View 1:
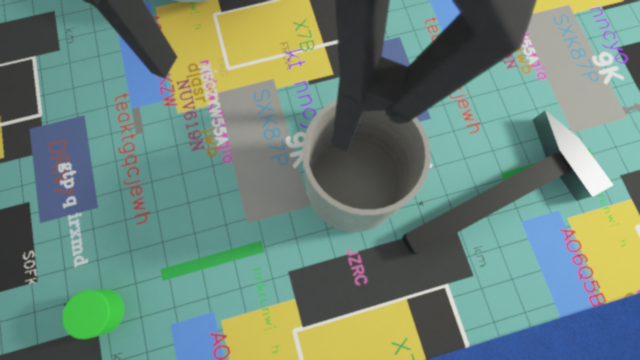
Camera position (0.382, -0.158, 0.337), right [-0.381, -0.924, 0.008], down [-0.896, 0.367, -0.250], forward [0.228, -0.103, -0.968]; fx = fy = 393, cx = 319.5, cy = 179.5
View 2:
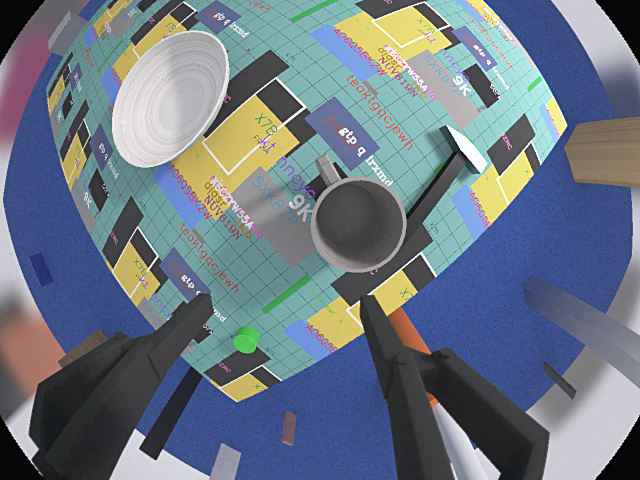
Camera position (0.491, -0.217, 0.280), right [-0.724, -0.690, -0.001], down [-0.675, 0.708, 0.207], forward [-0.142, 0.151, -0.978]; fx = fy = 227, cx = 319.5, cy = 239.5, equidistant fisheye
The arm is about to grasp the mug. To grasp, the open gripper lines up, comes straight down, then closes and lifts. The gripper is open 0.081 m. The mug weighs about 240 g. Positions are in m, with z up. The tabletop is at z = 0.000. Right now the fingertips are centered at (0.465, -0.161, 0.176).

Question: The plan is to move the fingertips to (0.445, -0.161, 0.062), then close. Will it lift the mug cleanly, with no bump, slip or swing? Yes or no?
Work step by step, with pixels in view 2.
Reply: Open fingertips: (275, 265) and (354, 263)
Their height above the table: 0.062 m
Way in: a finger hits the mug at (365, 268).
Answer: No

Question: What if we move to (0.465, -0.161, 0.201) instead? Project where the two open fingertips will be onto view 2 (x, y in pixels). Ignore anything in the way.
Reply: (192, 326) and (368, 332)

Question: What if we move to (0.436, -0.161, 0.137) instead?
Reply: (265, 305) and (377, 303)

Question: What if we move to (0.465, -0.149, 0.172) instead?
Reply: (205, 312) and (342, 316)

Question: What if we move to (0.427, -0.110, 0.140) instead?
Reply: (237, 350) and (337, 353)
